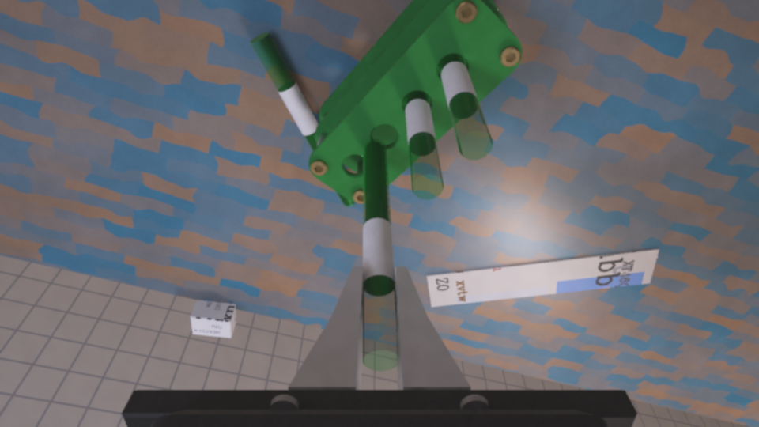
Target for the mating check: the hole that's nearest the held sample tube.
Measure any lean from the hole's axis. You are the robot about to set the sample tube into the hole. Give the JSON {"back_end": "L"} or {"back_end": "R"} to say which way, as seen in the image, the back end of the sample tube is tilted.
{"back_end": "R"}
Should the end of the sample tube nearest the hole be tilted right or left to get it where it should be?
right
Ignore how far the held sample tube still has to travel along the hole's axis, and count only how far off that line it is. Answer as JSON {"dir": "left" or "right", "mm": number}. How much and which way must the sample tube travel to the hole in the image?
{"dir": "right", "mm": 3.8}
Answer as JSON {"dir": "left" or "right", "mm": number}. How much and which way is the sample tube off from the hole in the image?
{"dir": "left", "mm": 3.8}
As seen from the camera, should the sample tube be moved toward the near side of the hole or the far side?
near
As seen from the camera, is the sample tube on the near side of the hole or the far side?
far
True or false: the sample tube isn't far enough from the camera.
False
